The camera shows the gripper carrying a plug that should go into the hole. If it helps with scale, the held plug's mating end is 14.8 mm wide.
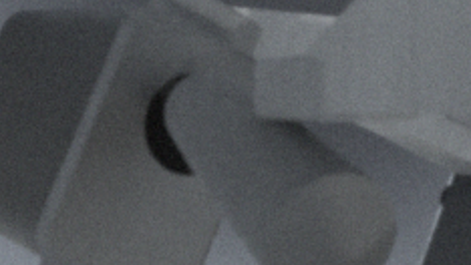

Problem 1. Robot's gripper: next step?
Tilt the plug's back end 17 degrees toward the top of the picture and 5 degrees to the far side, pivoting on its leading end. Shift the plug 2.5 mm toward the bottom of the picture and 1.2 mm to the far side. Then guide it straight in.
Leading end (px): (205, 110)
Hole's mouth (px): (190, 124)
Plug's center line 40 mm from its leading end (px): (328, 237)
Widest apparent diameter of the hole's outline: 103 px
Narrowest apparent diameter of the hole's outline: 90 px
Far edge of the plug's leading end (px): (242, 117)
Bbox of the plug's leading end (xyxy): [165, 70, 244, 148]
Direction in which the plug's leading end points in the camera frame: [-0.35, -0.32, 0.88]
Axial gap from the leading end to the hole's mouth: 5.8 mm
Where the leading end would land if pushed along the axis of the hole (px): (186, 107)
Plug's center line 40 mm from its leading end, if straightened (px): (381, 136)
